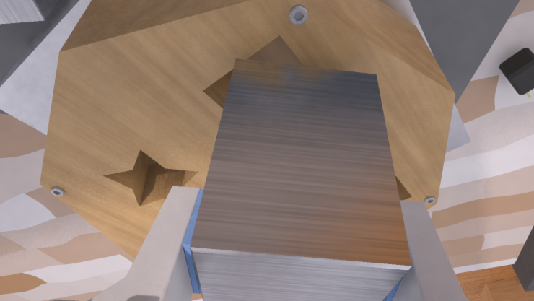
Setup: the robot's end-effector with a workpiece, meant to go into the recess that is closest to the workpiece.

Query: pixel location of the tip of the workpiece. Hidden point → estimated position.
(300, 106)

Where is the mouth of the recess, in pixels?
(279, 106)

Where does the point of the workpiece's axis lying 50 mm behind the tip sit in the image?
(296, 204)

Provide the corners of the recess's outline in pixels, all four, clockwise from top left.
(202, 90), (279, 35), (347, 120), (278, 157)

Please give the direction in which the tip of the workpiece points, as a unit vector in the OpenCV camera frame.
[0.04, -0.78, 0.62]

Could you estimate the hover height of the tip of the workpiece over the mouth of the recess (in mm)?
12.3 mm

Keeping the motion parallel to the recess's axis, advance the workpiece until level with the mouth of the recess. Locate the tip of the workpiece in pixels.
(297, 88)

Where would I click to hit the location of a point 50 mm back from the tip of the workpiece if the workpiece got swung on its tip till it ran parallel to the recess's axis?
(312, 203)

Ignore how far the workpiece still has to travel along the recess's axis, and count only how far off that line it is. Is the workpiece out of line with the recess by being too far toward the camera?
Yes

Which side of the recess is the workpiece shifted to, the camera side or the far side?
The camera side, 8.7 mm.

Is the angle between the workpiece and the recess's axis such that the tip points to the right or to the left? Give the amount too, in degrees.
right, 6.1 degrees

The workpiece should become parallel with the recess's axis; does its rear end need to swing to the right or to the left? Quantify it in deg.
right, 6.1 degrees

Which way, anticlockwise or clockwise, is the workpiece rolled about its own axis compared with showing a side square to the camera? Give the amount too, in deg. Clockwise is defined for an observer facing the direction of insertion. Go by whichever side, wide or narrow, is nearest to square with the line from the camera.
clockwise, 5.5 degrees

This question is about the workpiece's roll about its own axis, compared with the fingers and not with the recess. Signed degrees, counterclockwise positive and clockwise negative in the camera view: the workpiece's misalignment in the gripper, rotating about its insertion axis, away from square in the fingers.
-3.2°

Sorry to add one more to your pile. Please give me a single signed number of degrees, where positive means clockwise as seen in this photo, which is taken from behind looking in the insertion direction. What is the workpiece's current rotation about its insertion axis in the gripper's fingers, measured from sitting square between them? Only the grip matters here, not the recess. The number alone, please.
3.2

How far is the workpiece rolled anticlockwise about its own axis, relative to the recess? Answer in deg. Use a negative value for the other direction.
48.7

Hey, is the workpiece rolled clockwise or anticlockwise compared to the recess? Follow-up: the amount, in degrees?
anticlockwise, 48.7 degrees

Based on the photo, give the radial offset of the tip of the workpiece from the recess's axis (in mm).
12.7 mm
